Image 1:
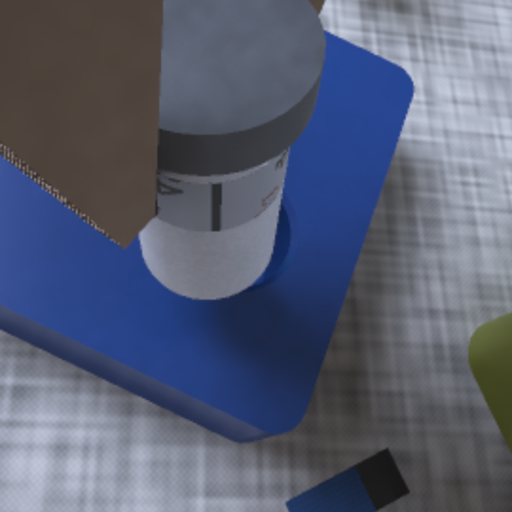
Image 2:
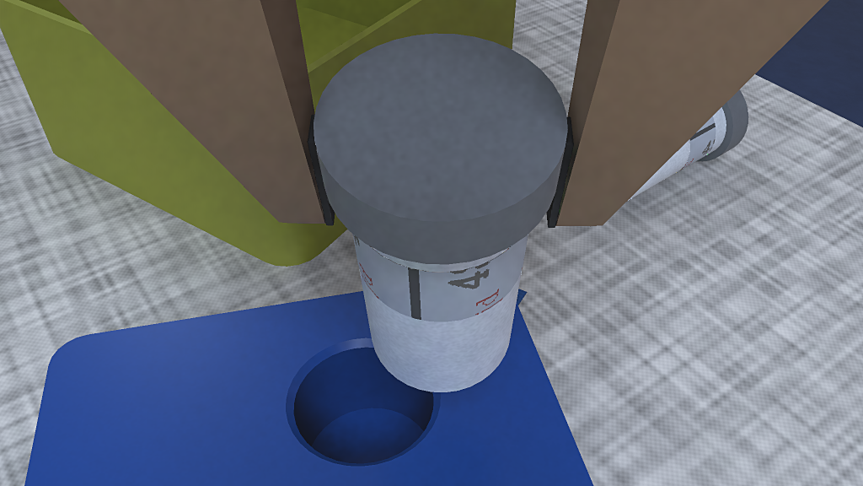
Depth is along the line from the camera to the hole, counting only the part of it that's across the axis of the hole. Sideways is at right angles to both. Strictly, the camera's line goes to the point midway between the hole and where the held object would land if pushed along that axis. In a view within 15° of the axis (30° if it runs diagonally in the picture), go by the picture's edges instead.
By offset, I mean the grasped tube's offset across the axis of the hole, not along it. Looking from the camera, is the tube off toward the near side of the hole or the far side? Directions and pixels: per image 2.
Near side

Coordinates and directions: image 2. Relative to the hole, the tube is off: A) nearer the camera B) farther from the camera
A

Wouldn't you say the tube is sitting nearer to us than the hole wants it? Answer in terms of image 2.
Yes

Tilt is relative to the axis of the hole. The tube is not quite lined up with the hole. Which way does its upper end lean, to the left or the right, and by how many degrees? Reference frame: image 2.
To the left, 1.6°

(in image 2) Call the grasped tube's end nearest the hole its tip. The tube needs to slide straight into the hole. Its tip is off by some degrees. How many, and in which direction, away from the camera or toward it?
13.7 degrees, away from the camera.

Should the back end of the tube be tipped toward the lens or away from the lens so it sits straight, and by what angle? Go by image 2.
Away from the lens, 13.7°

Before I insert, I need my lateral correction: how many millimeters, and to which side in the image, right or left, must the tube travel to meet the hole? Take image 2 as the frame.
15.2 mm, left
